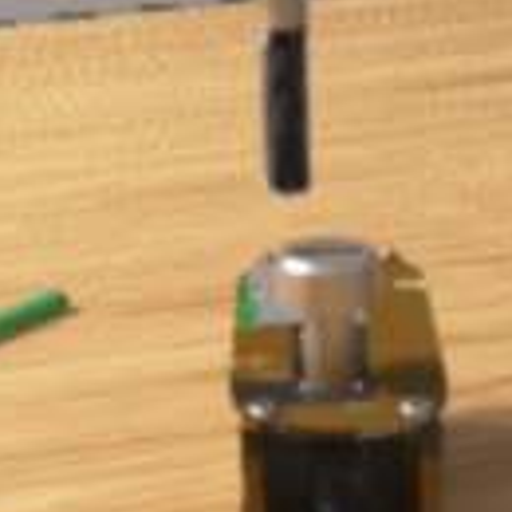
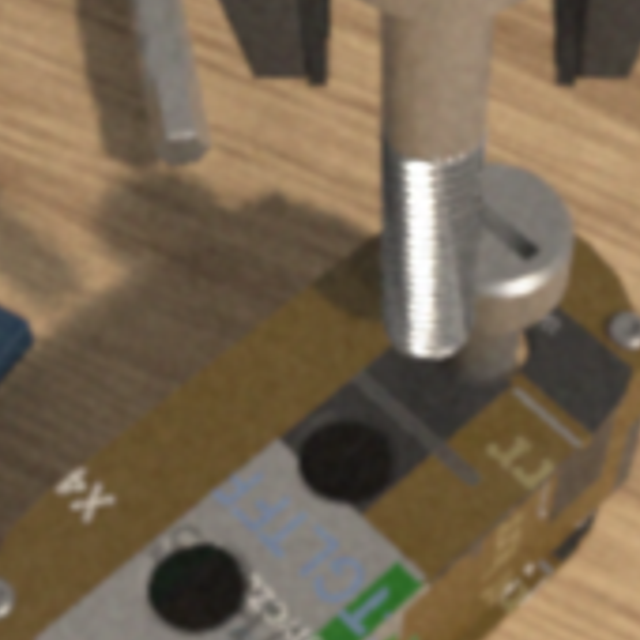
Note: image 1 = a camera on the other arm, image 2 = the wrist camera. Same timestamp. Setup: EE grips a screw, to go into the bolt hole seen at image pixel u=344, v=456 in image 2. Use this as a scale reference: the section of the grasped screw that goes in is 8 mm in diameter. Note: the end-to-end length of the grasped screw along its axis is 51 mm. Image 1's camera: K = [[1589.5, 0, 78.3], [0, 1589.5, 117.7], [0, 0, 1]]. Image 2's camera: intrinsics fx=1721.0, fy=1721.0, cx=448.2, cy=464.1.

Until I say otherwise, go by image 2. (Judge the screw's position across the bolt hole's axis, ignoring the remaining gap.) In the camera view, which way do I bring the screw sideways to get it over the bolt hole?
To the left
